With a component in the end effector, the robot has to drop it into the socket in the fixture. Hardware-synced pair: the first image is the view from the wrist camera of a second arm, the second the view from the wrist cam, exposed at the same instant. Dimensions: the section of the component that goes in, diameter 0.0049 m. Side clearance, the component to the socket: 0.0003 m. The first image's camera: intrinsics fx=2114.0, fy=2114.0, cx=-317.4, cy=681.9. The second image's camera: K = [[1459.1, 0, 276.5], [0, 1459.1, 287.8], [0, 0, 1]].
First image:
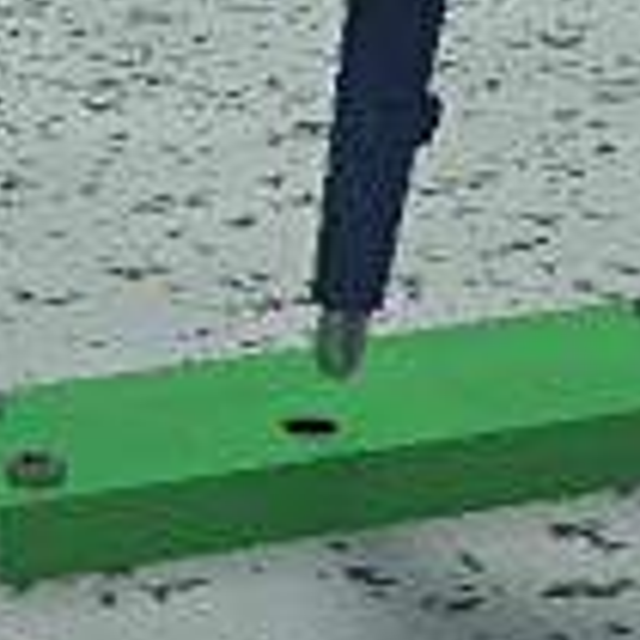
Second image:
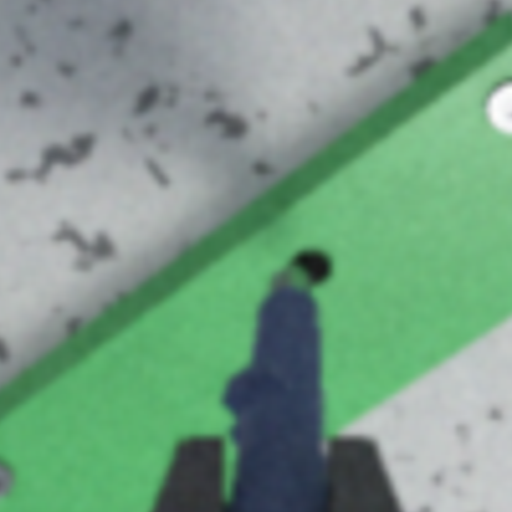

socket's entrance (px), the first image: [309, 426]
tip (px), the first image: [335, 374]
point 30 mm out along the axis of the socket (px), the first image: [332, 138]
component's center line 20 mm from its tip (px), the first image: [367, 178]
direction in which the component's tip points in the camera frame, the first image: [0.00, 0.86, 0.50]
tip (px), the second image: [290, 277]
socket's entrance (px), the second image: [310, 267]
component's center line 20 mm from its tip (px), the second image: [285, 378]
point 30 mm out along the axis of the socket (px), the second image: [326, 415]
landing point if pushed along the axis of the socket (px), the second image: [288, 247]
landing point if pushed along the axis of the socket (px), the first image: [329, 439]

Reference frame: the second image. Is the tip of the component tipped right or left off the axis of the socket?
right

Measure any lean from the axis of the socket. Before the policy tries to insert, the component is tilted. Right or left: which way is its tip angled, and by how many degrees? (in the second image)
Right, 4 degrees

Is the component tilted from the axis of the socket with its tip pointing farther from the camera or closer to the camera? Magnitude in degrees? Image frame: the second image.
0 degrees

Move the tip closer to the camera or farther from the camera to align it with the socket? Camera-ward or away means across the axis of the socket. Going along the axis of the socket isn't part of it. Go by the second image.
farther

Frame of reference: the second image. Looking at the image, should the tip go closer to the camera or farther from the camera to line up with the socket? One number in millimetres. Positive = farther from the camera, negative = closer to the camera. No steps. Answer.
3.1
